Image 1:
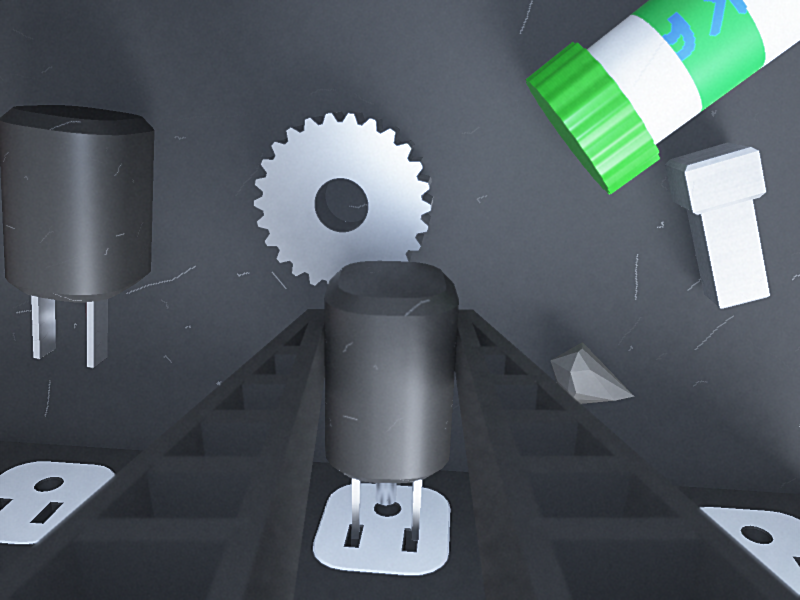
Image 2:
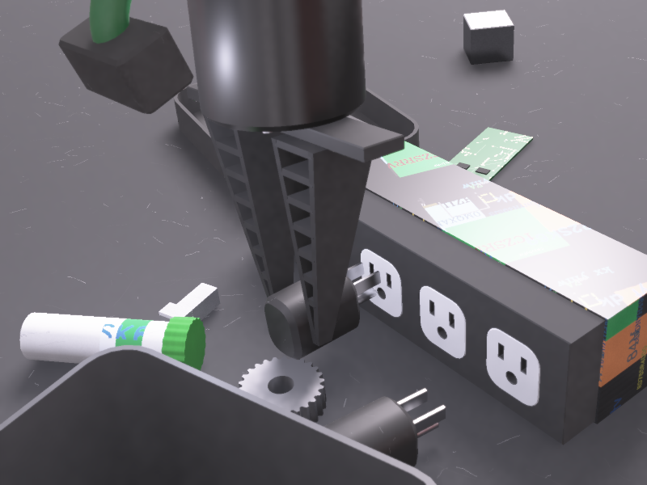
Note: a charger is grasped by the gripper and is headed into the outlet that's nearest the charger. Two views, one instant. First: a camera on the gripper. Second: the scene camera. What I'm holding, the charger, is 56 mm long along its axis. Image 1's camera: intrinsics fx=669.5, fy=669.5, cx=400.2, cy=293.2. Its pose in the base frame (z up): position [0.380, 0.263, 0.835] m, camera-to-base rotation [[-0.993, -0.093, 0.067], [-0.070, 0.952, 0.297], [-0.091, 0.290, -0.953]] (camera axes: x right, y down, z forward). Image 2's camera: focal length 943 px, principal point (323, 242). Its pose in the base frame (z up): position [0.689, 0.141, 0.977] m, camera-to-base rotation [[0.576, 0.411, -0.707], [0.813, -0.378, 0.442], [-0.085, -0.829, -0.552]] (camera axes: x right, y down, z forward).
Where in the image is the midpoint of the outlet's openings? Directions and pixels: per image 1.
(384, 523)
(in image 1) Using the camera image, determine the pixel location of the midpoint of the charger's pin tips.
(385, 516)
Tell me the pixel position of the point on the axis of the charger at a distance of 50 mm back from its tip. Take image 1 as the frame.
(391, 304)
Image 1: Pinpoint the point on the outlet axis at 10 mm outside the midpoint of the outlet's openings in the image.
(385, 485)
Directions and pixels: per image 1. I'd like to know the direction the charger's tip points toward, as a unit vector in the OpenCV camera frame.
[-0.03, 0.95, 0.30]
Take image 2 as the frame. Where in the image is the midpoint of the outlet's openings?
(380, 283)
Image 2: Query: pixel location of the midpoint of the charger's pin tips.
(372, 281)
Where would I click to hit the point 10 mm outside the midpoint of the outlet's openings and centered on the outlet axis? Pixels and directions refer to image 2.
(365, 292)
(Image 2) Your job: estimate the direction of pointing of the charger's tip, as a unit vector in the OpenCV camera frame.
[0.79, -0.38, 0.47]
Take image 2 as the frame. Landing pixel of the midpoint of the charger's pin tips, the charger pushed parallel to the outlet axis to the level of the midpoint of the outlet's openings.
(379, 277)
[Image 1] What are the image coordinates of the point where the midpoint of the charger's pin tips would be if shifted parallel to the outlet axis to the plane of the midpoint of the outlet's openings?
(385, 533)
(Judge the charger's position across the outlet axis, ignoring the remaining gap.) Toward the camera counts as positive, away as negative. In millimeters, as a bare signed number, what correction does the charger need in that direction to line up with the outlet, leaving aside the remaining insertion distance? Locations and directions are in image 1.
-3.7
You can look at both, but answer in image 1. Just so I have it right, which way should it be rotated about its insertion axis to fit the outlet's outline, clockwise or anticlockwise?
Clockwise
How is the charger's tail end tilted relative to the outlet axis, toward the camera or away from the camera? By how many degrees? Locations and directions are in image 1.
toward, 1°
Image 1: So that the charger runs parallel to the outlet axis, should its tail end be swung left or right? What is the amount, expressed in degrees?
left, 1°
